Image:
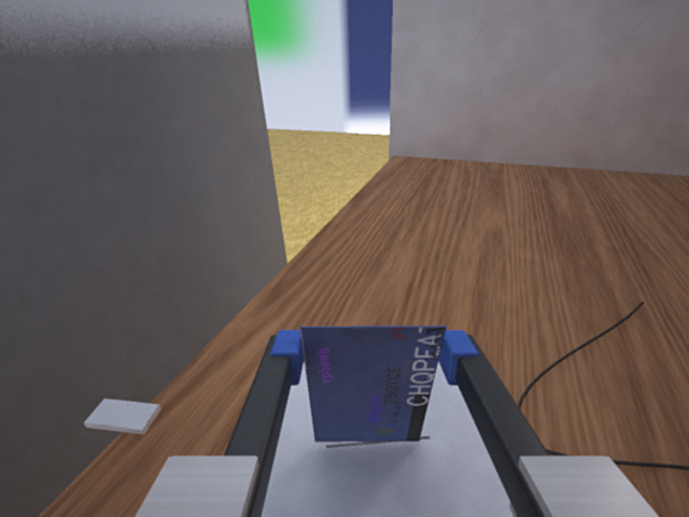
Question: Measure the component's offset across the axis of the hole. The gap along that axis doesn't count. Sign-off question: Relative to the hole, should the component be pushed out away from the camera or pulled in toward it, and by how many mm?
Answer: Out away from the camera, 1 mm
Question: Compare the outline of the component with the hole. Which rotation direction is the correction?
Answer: Counterclockwise
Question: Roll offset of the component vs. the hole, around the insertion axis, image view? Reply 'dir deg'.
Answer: cw 4
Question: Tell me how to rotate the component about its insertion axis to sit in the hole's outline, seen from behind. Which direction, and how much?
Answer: Counterclockwise, 4 degrees
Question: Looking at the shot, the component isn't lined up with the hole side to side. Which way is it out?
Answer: Left
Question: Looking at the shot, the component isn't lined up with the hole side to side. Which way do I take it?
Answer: Right
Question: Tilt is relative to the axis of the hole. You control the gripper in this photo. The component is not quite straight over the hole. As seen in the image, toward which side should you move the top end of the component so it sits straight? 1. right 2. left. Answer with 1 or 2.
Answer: 2
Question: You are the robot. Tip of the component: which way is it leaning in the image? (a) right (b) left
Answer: b
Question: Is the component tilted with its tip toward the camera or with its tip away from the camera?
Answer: It's tilted 4° with its tip away from the camera.
